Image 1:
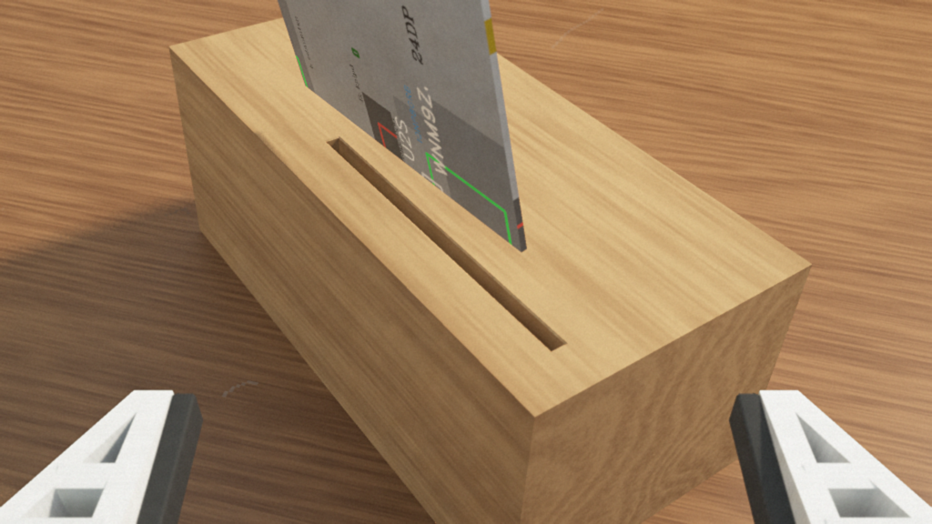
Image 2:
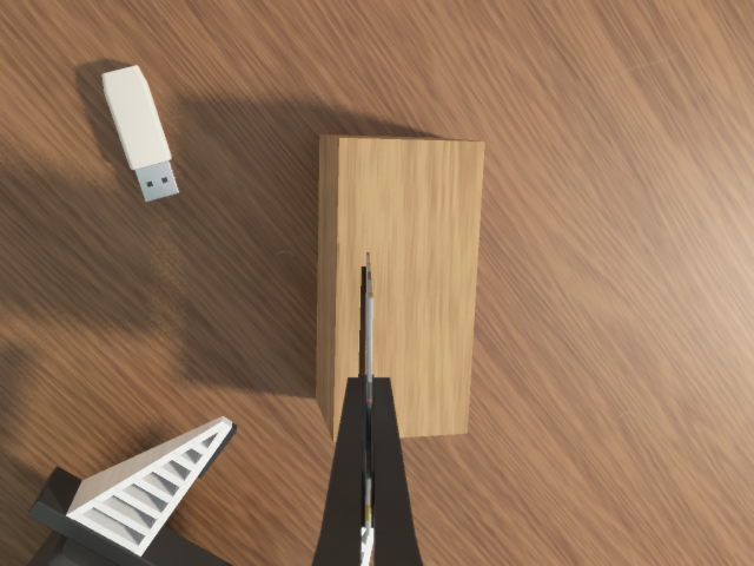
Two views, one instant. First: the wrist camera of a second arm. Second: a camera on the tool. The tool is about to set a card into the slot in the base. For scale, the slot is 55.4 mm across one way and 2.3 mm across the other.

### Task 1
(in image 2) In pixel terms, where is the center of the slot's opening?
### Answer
(362, 345)
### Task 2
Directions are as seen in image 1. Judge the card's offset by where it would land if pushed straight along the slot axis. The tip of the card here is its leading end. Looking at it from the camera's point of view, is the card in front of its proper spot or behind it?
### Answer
behind
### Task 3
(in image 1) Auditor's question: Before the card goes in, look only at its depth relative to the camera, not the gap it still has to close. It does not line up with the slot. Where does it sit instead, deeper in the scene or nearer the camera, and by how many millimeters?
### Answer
Deeper in the scene, 5 mm
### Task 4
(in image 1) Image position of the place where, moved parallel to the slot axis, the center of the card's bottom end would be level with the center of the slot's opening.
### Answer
(401, 206)
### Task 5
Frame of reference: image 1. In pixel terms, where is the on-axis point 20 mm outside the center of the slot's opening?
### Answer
(434, 105)
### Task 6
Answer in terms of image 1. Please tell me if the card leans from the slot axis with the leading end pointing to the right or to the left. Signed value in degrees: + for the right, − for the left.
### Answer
12
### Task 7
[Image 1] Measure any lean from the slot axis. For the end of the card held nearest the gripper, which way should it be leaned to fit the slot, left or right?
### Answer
right
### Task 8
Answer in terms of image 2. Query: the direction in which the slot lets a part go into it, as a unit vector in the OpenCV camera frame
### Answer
[-0.23, -0.21, 0.95]
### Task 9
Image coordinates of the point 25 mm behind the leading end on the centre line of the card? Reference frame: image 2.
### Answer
(367, 351)
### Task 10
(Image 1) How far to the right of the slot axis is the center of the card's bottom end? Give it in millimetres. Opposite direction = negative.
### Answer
-4
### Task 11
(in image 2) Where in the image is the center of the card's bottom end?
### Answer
(366, 333)
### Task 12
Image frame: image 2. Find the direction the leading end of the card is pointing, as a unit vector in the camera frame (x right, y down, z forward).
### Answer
[-0.02, -0.16, 0.99]
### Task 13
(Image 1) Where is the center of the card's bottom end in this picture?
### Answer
(402, 157)
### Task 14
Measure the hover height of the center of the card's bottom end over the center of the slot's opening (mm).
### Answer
8
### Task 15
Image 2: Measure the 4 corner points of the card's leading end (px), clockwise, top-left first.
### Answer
(366, 256), (369, 256), (367, 408), (364, 408)
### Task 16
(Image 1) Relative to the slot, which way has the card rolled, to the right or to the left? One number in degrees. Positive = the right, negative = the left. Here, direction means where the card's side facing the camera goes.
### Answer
1
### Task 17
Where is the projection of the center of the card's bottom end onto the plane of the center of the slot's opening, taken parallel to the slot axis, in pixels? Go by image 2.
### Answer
(361, 326)
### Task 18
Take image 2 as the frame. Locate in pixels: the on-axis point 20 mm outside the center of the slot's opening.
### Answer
(375, 364)
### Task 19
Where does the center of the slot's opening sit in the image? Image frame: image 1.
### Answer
(431, 229)
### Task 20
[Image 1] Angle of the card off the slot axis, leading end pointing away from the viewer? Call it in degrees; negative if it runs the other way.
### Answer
4
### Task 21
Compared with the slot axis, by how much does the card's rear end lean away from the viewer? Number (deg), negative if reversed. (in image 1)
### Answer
-4
